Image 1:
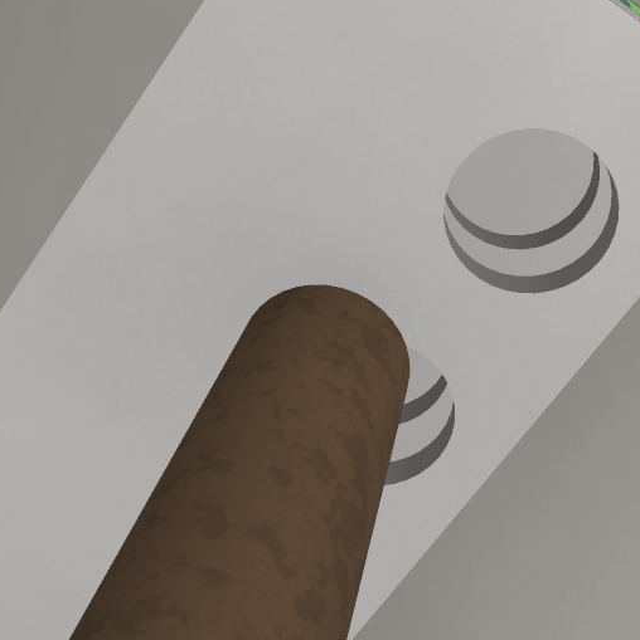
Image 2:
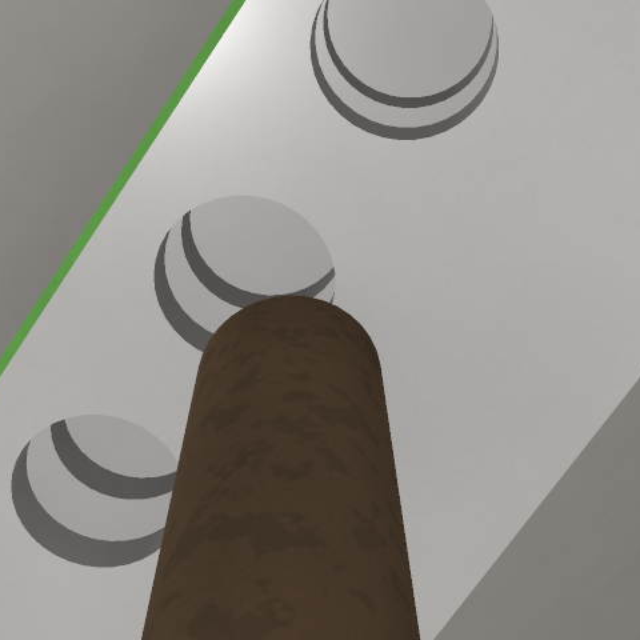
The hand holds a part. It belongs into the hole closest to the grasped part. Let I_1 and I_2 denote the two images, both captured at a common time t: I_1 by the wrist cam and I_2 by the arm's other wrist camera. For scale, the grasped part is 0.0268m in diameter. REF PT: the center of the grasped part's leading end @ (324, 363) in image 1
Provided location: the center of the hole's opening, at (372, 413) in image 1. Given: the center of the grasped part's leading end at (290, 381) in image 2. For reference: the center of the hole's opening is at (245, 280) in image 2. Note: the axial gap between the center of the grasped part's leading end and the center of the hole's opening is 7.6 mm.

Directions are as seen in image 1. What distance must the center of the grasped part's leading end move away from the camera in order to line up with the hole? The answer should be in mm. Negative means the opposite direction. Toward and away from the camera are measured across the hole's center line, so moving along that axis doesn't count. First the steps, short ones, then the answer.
Image 1: tip at (324, 363), hole at (372, 413)
Image 2: tip at (290, 381), hole at (245, 280)
Let g be the gap along the axis, d the offset away from image 1's camera, and s the offset to the right in image 1
s ≈ -8.7 mm
In image 1 it looks -7.0 mm out along the axis: 0.49 g + 0.87 d + 0.04 s = -7.0
In image 2 it looks 11.2 mm out along the axis: 0.41 g - 0.87 d + 0.27 s = 11.2
Solving: g = 7.7 mm, d = -12.0 mm
So: 12.0

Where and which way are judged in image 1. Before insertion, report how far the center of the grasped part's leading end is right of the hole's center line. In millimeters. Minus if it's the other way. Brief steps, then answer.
Tip at (324, 363), hole at (372, 413)
Gap along the axis ≈ 7.6 mm
Pushed straight in, it lands at (328, 341)
Its miss has a component of 53.2 px left
Scale that way ≈ 6.14 px/mm
Offset = 53.2 / 6.14 = 8.7 mm
So: -8.7

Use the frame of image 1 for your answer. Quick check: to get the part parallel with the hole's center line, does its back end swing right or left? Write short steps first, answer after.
Tip at (324, 363)
50 mm back along its center line: (239, 577)
If it were straight, that would be at (287, 566)
The difference has a component of 46.8 px left
At about 8.86 px/mm, that's 46.8 / 8.86 = 5.3 mm
Its back end leans asin(5.3 / 50) = 6° that way, so its tip points right
So: Right

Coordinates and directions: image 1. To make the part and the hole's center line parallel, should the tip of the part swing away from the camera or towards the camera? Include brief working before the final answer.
If it were straight, the part would be seen about 27° from end-on
It's seen about 31° from end-on
Its back end leans 31 - 27 = 4° away from the camera, so its tip points towards the camera
So: Away
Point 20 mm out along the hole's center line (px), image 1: (367, 481)
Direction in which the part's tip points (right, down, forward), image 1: [0.14, -0.31, 0.94]
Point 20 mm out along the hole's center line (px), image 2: (221, 337)
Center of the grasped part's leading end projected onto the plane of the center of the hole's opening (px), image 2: (296, 358)

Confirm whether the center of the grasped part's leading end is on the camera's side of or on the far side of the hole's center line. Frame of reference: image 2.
Far side

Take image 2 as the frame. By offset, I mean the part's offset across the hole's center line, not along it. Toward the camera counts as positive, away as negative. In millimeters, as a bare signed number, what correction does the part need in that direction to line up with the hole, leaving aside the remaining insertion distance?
9.7

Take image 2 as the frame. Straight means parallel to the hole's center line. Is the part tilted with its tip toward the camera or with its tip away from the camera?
It's tilted 4° with its tip away from the camera.

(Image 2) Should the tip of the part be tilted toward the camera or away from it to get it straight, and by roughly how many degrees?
Toward the camera, 4°
